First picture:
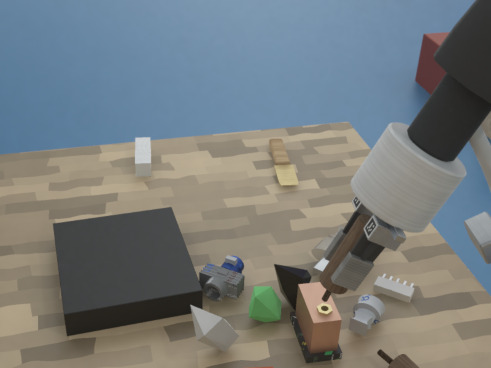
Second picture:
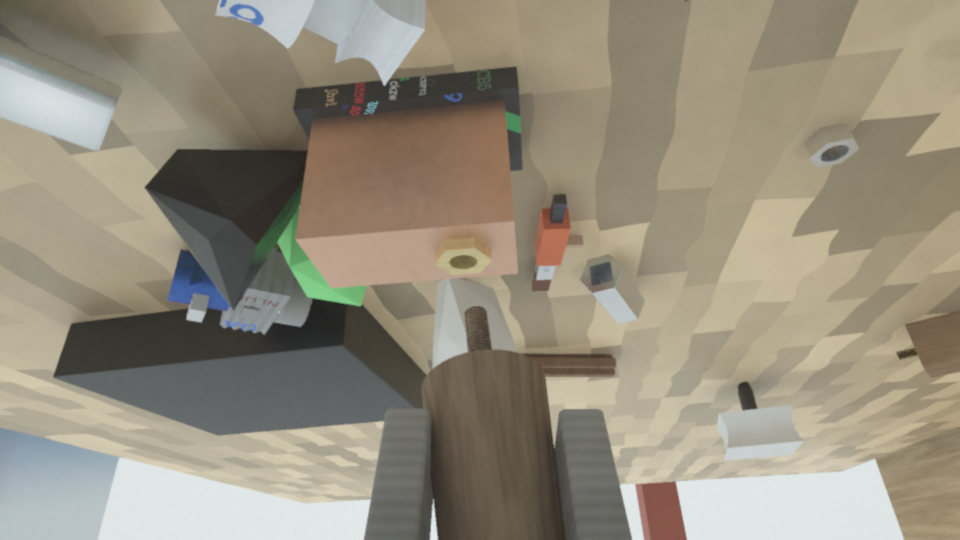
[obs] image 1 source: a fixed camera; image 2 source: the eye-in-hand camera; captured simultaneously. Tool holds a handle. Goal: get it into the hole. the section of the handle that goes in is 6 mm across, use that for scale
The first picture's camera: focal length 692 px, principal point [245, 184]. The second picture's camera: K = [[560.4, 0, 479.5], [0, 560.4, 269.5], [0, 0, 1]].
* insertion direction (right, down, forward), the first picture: [-0.04, 0.84, 0.54]
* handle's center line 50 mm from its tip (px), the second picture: [498, 508]
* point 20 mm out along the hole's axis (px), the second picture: [465, 332]
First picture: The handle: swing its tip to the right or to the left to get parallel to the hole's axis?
right
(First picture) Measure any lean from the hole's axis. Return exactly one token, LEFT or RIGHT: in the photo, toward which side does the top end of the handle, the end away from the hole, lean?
RIGHT
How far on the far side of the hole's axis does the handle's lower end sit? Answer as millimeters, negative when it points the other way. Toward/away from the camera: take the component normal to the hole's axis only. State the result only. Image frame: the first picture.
-3.3
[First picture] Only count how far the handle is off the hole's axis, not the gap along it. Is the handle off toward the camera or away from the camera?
toward the camera
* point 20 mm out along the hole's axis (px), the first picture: [326, 292]
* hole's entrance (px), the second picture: [463, 262]
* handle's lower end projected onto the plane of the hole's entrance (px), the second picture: [473, 266]
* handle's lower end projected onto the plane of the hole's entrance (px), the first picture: [323, 310]
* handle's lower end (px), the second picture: [475, 312]
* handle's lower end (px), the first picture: [324, 299]
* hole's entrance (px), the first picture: [324, 308]
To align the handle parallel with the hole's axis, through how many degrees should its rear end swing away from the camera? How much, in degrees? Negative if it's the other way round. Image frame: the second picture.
16
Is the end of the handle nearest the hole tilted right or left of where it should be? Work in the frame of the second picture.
left
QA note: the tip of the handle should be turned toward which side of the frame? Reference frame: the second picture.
Right
